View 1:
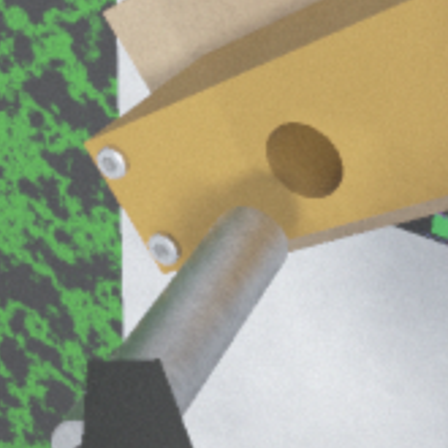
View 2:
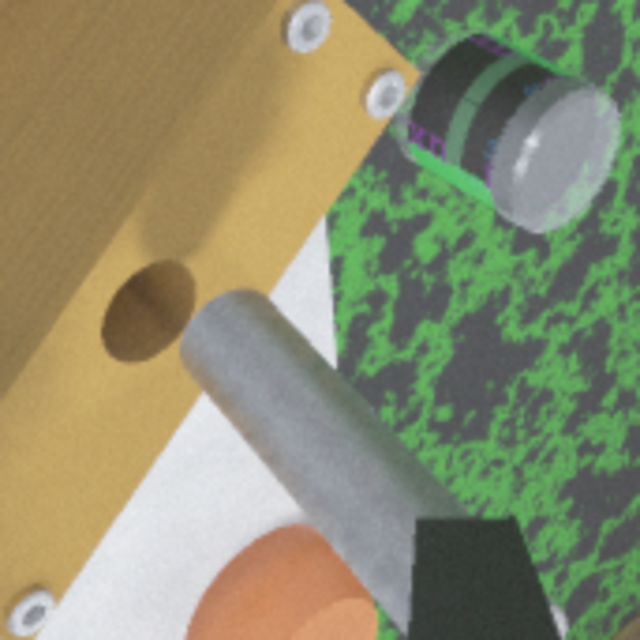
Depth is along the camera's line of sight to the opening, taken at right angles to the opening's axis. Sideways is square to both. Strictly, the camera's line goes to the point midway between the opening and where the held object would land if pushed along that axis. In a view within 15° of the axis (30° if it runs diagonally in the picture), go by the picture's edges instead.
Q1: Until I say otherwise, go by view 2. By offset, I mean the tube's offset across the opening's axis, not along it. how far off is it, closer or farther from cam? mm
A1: closer, 6 mm
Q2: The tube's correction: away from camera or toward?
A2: Away from the camera.
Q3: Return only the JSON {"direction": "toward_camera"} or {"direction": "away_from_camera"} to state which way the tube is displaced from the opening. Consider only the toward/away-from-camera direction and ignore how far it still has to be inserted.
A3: {"direction": "toward_camera"}
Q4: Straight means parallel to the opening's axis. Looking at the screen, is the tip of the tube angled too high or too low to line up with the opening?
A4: Too high
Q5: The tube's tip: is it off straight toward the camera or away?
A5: Away, by 3°.
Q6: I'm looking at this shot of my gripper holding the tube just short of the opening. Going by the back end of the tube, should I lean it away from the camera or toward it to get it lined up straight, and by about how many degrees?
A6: Away from the camera, 3°
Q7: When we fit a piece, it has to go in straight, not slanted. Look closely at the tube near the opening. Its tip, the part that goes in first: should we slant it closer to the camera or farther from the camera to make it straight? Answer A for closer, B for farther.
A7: A
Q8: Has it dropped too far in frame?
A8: No
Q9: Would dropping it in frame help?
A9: Yes
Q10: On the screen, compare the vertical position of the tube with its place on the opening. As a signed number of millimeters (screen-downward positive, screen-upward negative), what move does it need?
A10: +4 mm
